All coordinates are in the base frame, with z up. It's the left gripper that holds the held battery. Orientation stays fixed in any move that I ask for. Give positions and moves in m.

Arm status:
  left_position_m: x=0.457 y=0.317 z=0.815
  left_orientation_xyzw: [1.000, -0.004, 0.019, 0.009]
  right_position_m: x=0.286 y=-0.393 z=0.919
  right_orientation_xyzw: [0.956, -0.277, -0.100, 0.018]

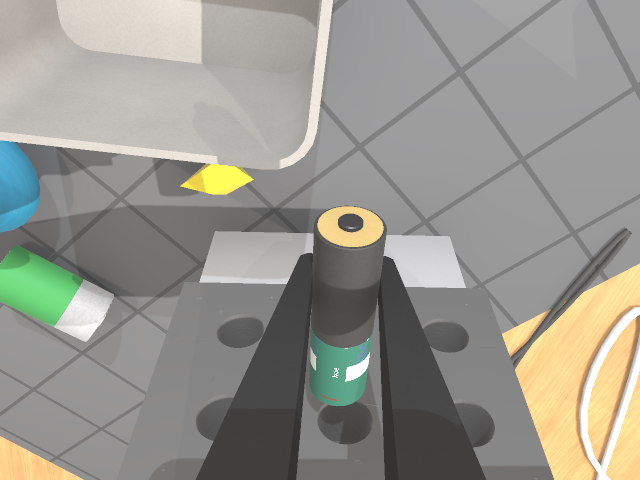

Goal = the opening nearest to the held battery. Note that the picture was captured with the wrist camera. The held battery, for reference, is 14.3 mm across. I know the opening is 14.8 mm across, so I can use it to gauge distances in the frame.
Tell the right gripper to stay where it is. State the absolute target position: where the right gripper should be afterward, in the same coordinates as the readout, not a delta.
x=0.286 y=-0.393 z=0.919

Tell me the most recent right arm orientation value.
[0.956, -0.277, -0.100, 0.018]
